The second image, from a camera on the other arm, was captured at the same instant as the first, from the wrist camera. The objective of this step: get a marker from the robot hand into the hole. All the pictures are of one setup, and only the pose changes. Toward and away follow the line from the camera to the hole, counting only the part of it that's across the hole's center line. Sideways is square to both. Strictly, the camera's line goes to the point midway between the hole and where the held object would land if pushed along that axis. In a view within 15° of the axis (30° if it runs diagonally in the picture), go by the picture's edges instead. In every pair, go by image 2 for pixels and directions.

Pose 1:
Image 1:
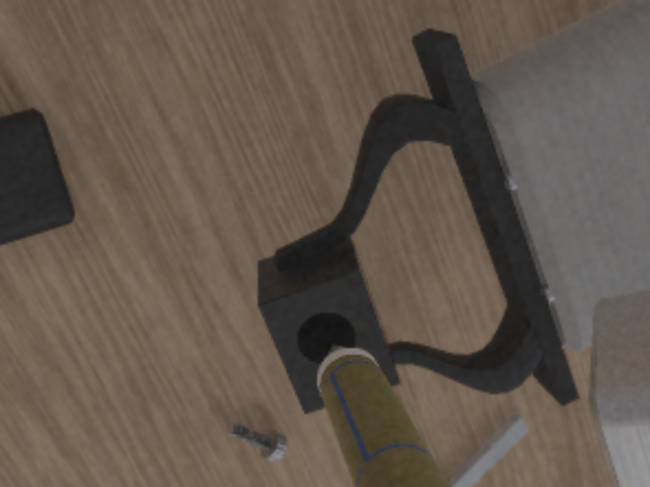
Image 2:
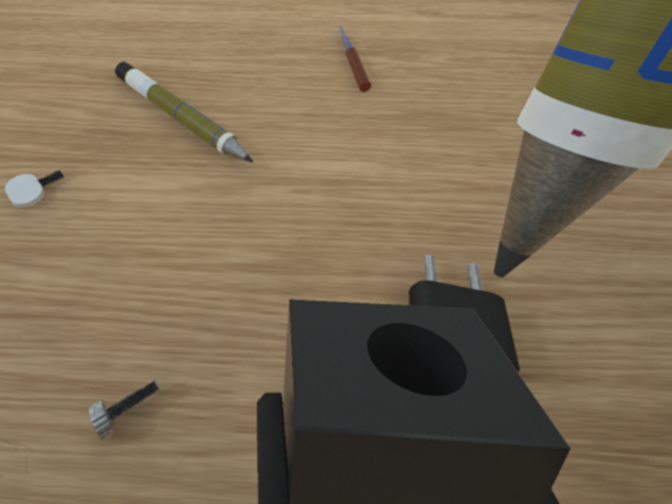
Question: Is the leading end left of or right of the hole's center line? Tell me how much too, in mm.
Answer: right, 8 mm

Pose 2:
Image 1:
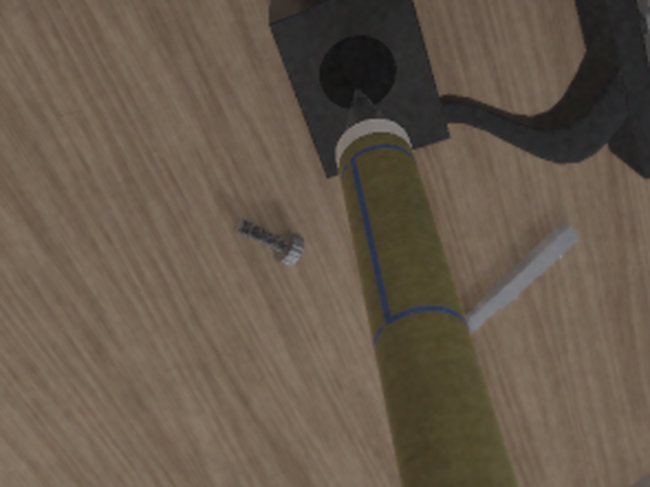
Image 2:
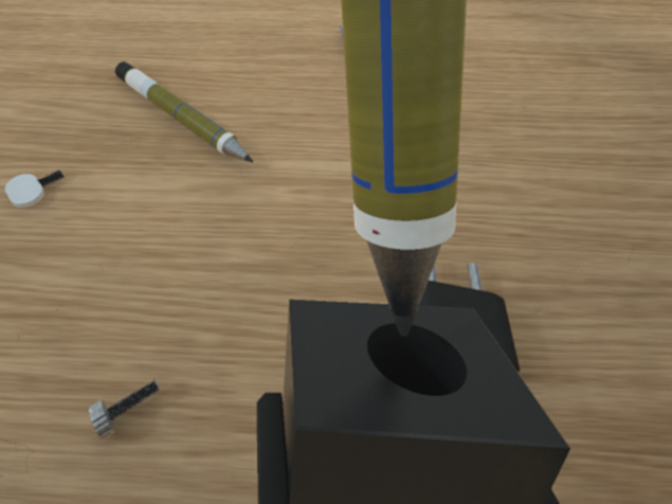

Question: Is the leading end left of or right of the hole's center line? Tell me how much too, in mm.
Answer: left, 2 mm
